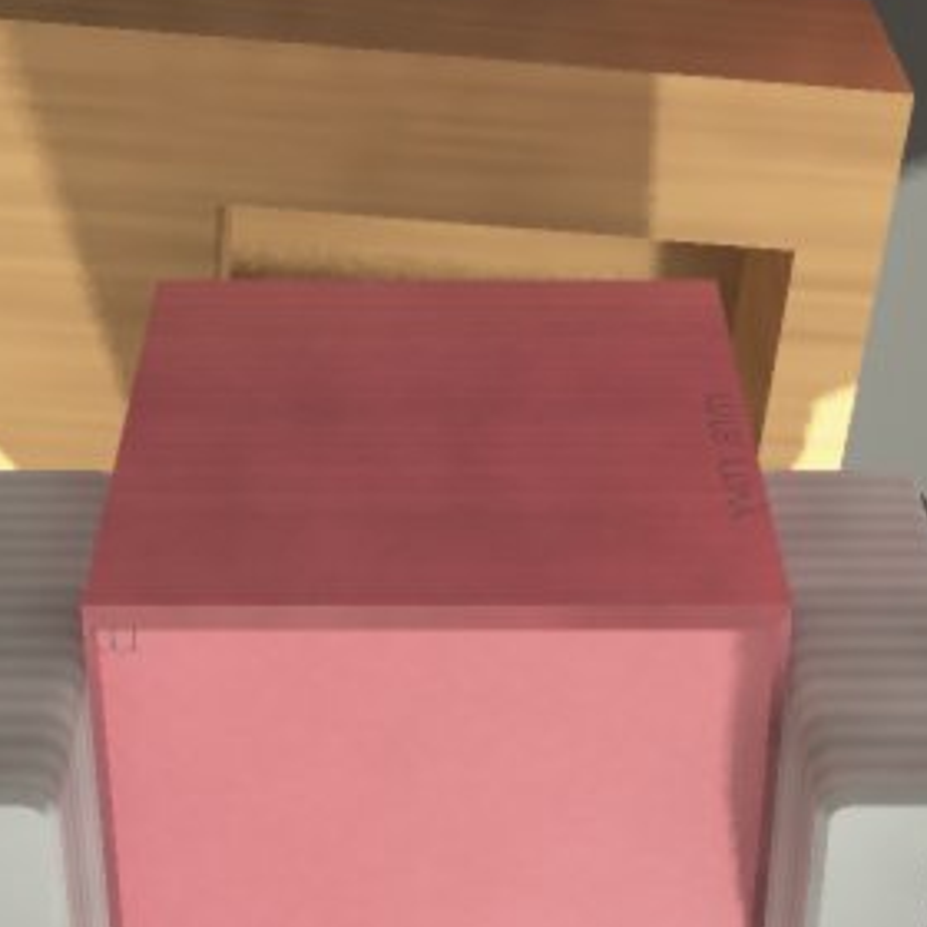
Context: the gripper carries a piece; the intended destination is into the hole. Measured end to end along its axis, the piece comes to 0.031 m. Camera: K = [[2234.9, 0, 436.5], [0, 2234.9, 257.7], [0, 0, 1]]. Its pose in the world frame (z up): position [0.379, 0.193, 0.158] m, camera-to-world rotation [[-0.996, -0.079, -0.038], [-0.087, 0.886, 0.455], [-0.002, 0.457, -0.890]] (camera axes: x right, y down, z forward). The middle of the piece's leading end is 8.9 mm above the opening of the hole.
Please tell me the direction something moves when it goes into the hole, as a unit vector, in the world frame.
[0.00, 0.00, -1.00]

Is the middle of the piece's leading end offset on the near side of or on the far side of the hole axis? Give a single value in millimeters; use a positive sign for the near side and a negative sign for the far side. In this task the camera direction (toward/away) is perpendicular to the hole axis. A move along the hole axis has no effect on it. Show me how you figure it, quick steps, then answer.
Leading end at (437, 506), hole at (480, 472)
Gap along the axis ≈ 8.9 mm
Pushed straight in, it lands at (437, 425)
Its miss has a component of 46.8 px to the near side
Scale that way ≈ 13.64 px/mm
Offset = 46.8 / 13.64 = 3.4 mm
So: 3.4

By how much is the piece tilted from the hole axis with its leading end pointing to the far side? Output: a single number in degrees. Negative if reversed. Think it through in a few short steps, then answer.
If it were straight, the piece would be seen about 34° from end-on
It's seen about 34° from end-on
Its tail end leans 34 - 34 = 0°
So: 0

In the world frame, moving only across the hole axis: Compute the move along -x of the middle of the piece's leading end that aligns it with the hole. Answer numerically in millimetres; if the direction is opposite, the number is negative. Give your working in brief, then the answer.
Move right ≈ 2.6 mm, along [-0.99, -0.10, 0.00]
Move to the far side ≈ 3.4 mm, along [-0.10, 0.99, 0.00]
x: 2.6 × -0.99 + 3.4 × -0.1 = -2.9 mm
So: 2.9

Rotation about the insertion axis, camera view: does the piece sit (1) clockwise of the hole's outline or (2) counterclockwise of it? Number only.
2

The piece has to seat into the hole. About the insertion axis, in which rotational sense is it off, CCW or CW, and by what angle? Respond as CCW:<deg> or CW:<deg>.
CCW:5

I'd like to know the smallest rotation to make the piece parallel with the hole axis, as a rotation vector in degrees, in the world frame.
[0, 0, 0]

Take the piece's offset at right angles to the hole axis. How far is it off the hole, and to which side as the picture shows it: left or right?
2.6 mm to the left

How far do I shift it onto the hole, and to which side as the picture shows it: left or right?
2.6 mm to the right

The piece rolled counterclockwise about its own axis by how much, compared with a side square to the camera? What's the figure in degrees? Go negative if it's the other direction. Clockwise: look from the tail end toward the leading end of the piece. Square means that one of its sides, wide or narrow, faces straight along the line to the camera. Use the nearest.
0

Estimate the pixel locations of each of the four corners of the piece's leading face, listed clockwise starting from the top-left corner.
(173, 286), (700, 286), (674, 704), (199, 704)

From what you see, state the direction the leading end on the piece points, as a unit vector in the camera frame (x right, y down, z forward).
[0.00, -0.46, 0.89]

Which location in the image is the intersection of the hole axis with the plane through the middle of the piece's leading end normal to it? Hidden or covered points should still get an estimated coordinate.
(482, 554)
